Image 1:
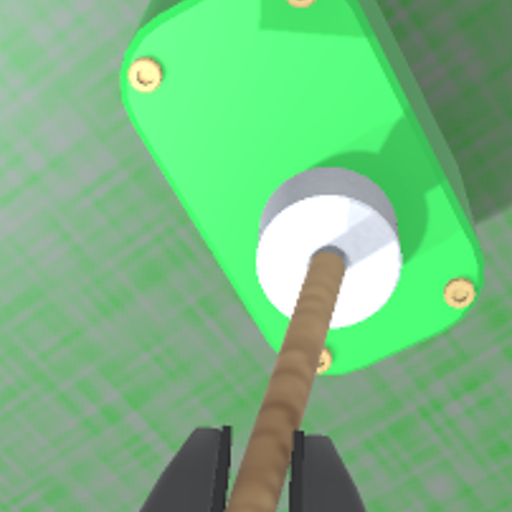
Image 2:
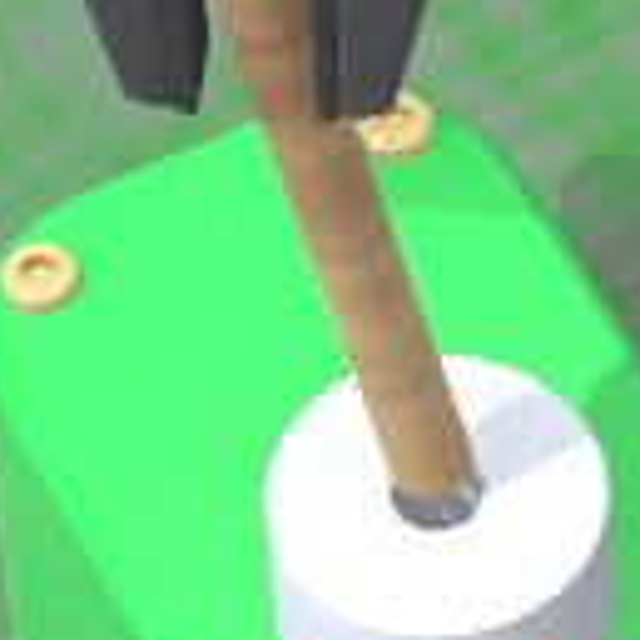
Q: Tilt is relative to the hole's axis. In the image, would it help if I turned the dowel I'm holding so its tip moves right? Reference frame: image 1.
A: No
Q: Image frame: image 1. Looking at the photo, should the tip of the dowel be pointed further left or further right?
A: It should be pointed further left.
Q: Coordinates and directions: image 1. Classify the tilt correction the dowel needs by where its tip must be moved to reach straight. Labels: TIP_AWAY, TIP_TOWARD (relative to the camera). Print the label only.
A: TIP_AWAY
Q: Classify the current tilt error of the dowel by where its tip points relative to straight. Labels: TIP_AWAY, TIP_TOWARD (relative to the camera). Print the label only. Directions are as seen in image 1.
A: TIP_TOWARD
